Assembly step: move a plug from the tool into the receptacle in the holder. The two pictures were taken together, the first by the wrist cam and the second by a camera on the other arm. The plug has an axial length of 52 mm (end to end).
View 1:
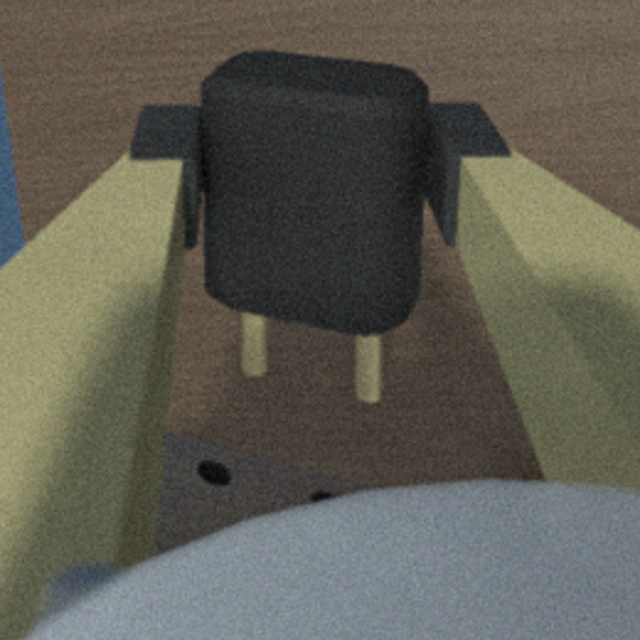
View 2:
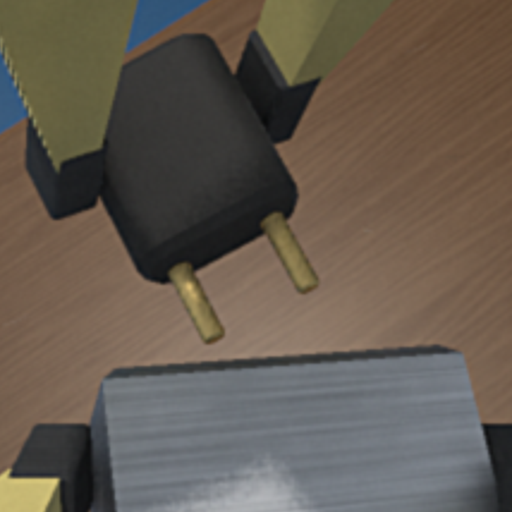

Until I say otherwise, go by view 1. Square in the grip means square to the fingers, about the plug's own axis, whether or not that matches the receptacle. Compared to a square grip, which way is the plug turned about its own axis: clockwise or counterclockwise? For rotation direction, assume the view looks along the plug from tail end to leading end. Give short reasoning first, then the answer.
Across its leading end, its midline runs from (242, 367) to (381, 399)
Square in the fingers, that would run from (237, 384) to (383, 381)
So it's rolled about 22° clockwise
=> Clockwise

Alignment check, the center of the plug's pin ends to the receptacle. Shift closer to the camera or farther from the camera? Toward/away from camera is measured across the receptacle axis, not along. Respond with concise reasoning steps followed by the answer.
View 1: leading end at (310, 382), receptacle at (271, 488)
View 2: leading end at (263, 314), receptacle at (281, 396)
Let g be the gap along the axis, d the offset away from view 1's camera, and s the offset to the right in view 1
s ≈ -0.5 mm
In view 1 it looks 16.4 mm out along the axis: 0.81 g + 0.59 d = 16.4
In view 2 it looks 14.9 mm out along the axis: 0.96 g - 0.28 d - 0.01 s = 14.9
Solving: g = 16.9 mm, d = 4.6 mm
=> Closer

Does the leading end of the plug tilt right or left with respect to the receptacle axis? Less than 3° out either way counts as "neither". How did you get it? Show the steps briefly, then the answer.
Leading end at (310, 382)
50 mm back along its center line: (314, 84)
If it were straight, that would be at (423, 99)
The difference has a component of 105.3 px left
At about 6.86 px/mm, that's 105.3 / 6.86 = 15.3 mm
Its tail end leans asin(15.3 / 50) = 18° that way, so its leading end points right
=> Right

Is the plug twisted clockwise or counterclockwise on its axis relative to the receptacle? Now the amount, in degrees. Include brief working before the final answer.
Across its leading end, its midline runs from (242, 367) to (381, 399)
Matched to the receptacle, that would run from (237, 384) to (383, 381)
So it's rolled about 22° clockwise
=> Clockwise, 22°

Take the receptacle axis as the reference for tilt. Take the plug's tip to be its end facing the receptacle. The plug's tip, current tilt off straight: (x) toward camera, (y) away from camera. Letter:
y

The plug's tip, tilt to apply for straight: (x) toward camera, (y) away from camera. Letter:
x
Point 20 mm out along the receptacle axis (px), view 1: (314, 382)
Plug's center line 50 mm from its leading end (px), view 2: (141, 89)
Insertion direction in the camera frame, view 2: [0.15, 0.92, -0.36]
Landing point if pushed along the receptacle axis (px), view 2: (279, 405)
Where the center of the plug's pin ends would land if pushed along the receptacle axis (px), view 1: (275, 469)

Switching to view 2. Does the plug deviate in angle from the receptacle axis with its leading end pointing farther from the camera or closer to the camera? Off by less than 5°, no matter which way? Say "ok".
Farther

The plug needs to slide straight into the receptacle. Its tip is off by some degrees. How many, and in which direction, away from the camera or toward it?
7 degrees, away from the camera.
